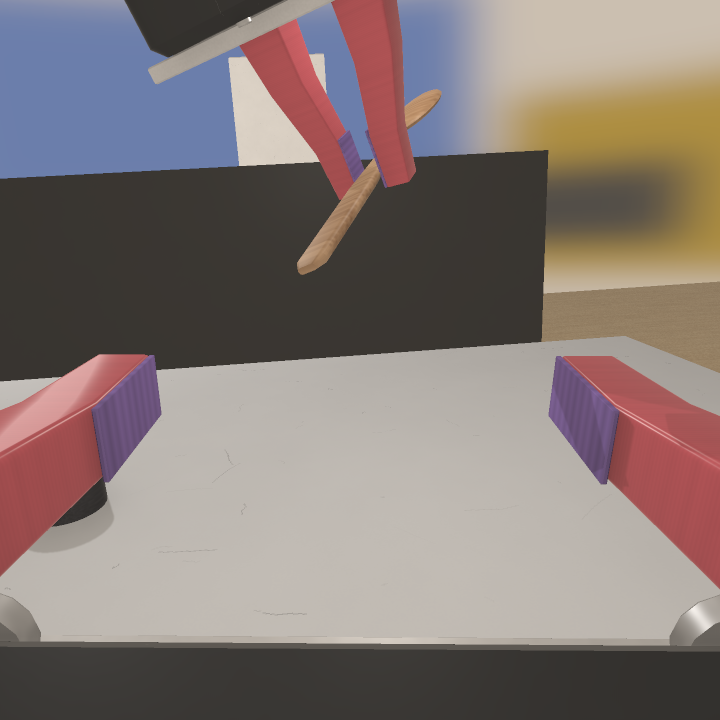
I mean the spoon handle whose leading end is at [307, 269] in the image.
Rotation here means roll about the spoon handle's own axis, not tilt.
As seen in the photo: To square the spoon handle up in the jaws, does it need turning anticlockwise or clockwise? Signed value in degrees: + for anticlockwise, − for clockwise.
-10
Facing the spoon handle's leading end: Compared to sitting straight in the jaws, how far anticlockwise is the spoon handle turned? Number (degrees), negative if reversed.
10
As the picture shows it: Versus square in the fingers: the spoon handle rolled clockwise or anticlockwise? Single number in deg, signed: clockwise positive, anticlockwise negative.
-10
